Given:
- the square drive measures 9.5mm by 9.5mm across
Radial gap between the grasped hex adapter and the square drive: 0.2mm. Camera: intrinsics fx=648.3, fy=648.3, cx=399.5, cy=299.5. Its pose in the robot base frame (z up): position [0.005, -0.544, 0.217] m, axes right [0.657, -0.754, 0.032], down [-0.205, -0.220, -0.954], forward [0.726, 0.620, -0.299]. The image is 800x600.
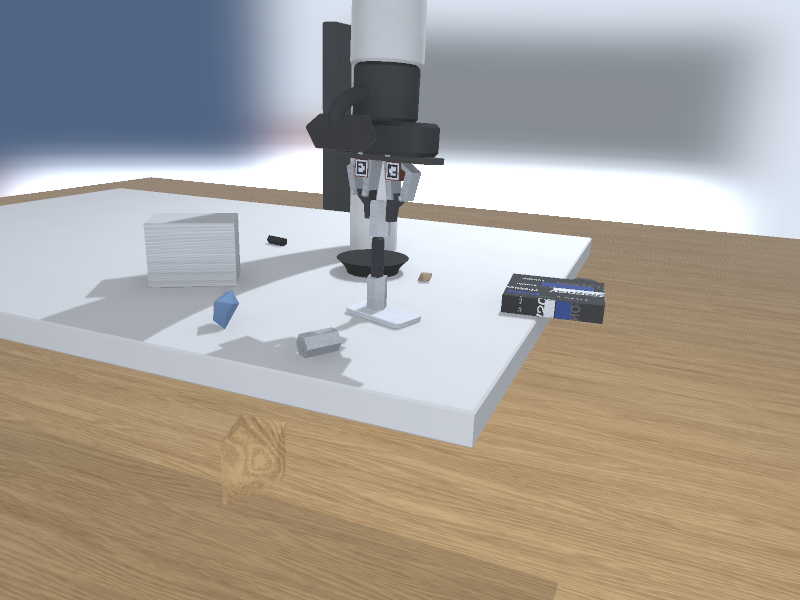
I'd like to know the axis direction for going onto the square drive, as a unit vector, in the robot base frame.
[0.00, 0.00, -1.00]

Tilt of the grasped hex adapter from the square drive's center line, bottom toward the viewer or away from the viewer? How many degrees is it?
2.9° toward

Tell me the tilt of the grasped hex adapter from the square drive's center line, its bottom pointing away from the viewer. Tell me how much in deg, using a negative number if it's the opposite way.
-2.9

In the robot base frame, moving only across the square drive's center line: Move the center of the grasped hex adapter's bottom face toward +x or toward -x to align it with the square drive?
+x

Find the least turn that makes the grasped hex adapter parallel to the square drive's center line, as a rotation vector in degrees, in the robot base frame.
[1, -3, 0]

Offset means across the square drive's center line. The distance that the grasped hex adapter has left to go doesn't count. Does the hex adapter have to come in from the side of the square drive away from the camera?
No

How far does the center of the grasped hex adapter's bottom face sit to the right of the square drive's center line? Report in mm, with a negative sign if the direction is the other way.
1.3

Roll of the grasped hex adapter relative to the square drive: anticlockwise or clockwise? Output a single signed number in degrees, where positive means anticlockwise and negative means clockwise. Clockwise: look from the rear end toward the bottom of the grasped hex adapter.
0.9

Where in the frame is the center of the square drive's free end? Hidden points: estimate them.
(378, 237)

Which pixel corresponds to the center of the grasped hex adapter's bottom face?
(379, 235)

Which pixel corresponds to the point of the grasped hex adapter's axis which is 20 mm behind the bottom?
(380, 214)

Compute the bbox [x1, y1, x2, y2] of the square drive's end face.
[372, 235, 383, 238]

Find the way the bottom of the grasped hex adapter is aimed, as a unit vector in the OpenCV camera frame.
[-0.05, 0.97, 0.25]

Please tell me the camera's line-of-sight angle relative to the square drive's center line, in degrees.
78.1

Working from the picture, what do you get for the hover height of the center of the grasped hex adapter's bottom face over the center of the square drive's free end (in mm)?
6.5

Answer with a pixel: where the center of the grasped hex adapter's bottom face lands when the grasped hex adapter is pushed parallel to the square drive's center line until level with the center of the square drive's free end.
(379, 241)
